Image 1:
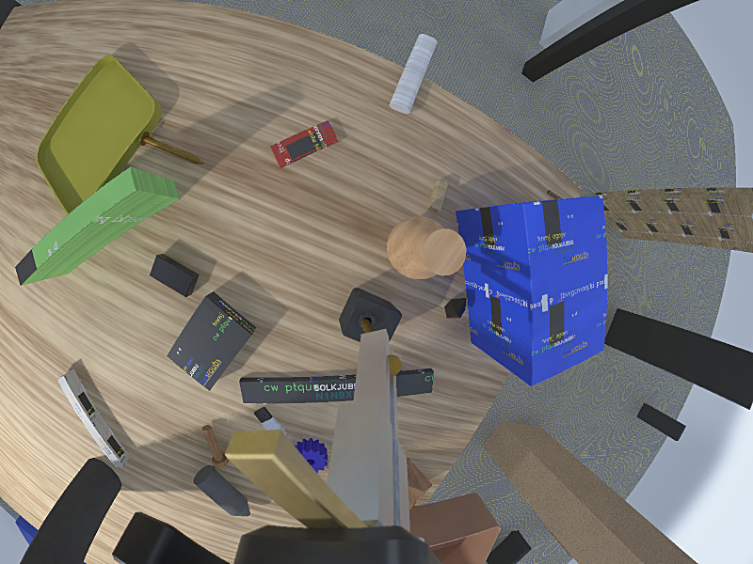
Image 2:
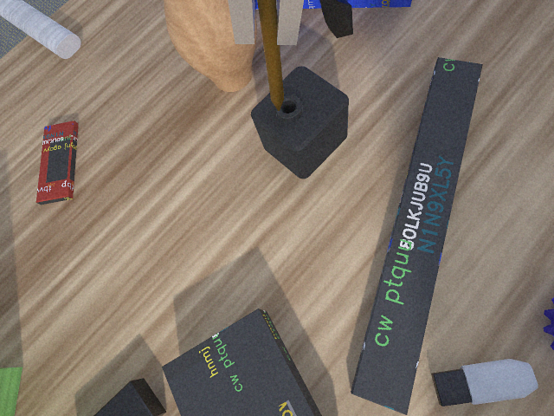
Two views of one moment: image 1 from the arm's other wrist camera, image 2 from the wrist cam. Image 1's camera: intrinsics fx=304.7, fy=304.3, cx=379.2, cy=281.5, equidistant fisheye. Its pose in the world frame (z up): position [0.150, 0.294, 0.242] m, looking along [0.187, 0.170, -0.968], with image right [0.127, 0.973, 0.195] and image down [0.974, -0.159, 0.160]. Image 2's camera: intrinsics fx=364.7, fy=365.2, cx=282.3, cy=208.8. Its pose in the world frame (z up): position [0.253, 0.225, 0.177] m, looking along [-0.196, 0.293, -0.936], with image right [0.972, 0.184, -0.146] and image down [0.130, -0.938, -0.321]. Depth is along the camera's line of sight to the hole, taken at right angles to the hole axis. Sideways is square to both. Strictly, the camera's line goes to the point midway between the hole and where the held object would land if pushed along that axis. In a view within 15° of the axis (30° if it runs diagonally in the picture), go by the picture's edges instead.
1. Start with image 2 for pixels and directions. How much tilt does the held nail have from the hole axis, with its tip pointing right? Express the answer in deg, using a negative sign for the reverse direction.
-5
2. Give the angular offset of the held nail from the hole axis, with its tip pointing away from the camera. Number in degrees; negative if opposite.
0
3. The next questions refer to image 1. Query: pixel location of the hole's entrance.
(367, 322)
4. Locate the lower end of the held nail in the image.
(362, 318)
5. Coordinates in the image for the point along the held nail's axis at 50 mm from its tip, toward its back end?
(379, 350)
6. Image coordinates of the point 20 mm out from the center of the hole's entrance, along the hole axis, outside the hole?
(372, 330)
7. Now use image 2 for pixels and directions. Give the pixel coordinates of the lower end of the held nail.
(278, 110)
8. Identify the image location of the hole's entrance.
(288, 105)
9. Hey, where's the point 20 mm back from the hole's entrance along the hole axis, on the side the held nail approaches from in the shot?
(281, 76)
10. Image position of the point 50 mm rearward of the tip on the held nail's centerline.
(268, 16)
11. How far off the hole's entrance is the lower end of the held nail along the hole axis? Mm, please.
1.4 mm
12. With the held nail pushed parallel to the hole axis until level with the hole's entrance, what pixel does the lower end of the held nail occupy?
(279, 112)
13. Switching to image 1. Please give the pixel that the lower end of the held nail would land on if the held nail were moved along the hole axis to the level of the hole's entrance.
(362, 318)
